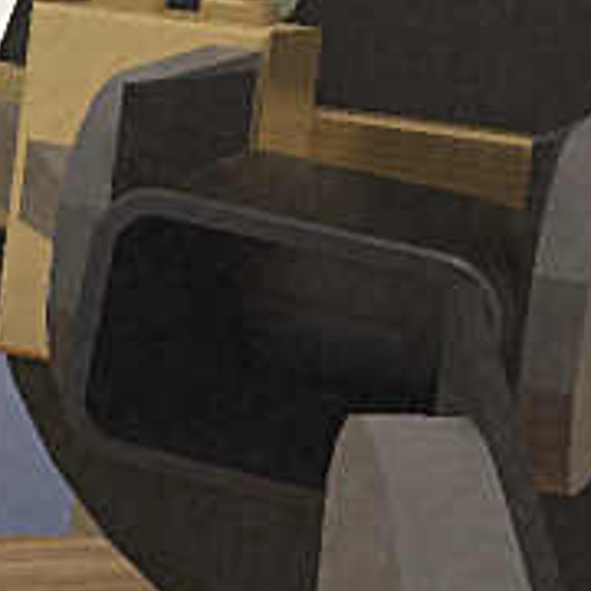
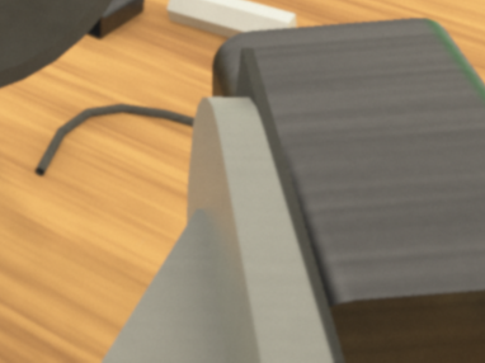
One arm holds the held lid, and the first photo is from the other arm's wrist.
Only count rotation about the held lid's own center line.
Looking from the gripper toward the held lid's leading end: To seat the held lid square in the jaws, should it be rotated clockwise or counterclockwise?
clockwise
